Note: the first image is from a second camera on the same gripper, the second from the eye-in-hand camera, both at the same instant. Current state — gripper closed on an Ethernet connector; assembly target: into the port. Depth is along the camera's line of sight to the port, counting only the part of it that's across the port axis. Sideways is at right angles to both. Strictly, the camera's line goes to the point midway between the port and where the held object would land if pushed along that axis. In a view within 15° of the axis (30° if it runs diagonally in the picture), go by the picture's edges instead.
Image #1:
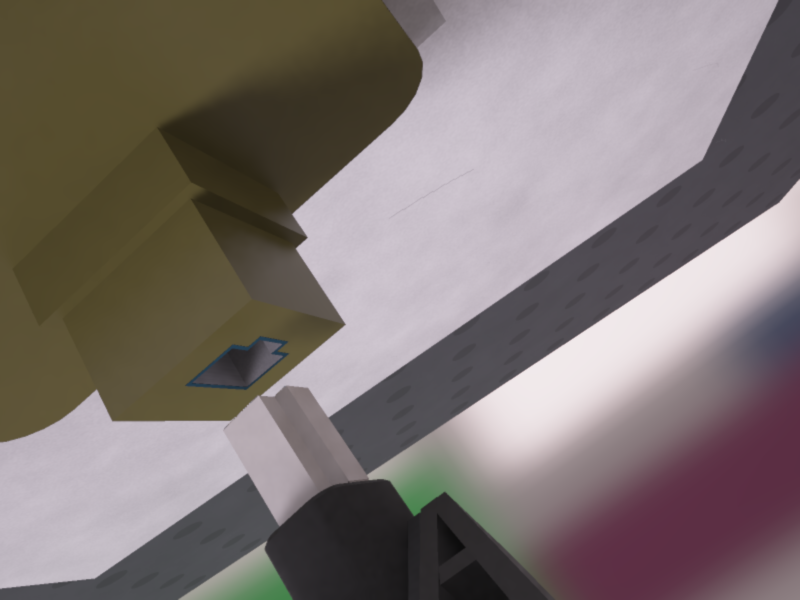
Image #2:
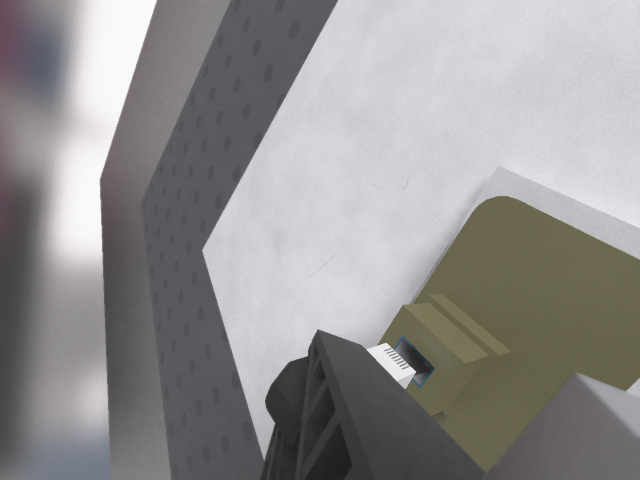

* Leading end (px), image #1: [267, 412]
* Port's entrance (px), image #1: [239, 368]
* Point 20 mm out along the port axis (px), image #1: [315, 498]
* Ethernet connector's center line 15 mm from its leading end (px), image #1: [329, 509]
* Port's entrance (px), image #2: [411, 361]
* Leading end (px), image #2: [396, 365]
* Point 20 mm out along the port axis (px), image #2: [368, 372]
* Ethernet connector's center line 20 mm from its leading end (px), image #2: [349, 384]
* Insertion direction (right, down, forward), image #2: [0.74, 0.09, 0.67]
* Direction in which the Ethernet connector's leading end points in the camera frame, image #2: [0.73, 0.00, 0.68]
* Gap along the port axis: 7 mm
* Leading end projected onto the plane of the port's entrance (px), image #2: [410, 361]
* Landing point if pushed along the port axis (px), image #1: [241, 367]
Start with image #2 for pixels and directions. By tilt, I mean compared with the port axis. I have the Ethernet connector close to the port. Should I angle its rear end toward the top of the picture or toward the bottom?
Top
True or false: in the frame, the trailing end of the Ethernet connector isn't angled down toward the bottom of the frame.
False
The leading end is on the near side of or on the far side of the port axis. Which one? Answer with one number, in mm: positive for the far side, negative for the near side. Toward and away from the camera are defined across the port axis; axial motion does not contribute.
0
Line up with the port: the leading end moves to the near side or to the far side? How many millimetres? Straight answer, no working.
0 mm
